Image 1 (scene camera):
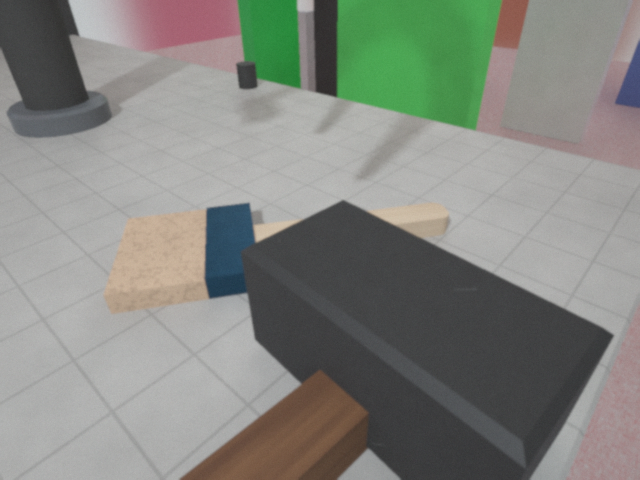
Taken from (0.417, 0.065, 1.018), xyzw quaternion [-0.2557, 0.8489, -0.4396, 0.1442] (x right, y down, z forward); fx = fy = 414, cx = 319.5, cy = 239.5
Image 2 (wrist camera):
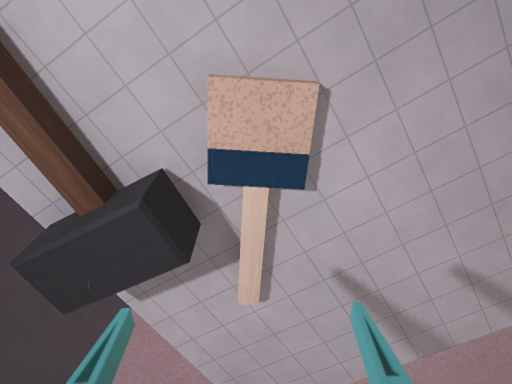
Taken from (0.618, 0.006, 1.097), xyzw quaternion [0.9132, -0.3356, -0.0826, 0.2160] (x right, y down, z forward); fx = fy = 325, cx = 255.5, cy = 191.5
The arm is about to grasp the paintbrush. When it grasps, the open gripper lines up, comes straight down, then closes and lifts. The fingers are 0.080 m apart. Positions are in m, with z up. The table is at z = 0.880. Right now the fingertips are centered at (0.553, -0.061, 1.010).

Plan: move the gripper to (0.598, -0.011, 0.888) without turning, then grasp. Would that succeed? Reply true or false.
false
